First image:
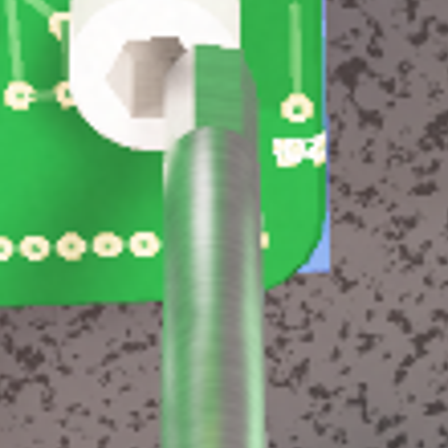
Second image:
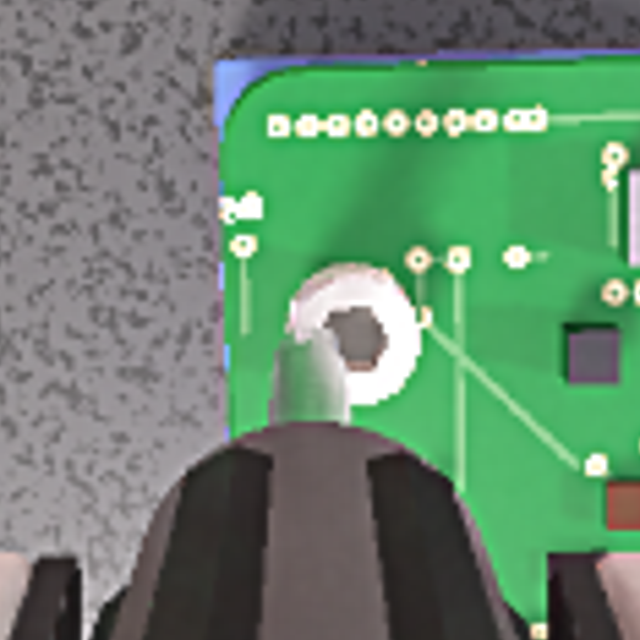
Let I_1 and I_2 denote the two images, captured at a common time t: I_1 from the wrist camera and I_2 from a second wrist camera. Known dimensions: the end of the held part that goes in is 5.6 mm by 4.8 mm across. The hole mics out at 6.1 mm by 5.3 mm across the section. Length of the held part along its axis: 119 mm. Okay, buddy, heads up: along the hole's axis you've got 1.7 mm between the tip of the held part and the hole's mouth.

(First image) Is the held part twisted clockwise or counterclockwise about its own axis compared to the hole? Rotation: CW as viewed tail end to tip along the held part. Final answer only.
Clockwise
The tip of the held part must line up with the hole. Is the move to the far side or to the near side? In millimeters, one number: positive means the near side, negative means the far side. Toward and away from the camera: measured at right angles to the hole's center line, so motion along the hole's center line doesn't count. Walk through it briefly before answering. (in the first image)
Tip at (211, 78), hole at (155, 77)
Gap along the axis ≈ 1.7 mm
Pushed straight in, it lands at (210, 63)
Its miss has a component of 14.7 px to the near side
Scale that way ≈ 15.07 px/mm
Offset = 14.7 / 15.07 = 1.0 mm
Answer: -1.0
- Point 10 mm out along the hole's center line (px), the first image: (154, 168)
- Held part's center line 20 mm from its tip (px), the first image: (212, 268)
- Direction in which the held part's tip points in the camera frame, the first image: [-0.03, -0.73, 0.69]
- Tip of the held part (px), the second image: (309, 356)
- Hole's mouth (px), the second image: (352, 341)
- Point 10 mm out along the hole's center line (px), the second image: (355, 361)
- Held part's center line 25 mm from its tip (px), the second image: (310, 416)
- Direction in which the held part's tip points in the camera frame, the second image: [0.02, -0.16, 0.99]
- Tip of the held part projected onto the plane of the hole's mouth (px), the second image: (309, 352)
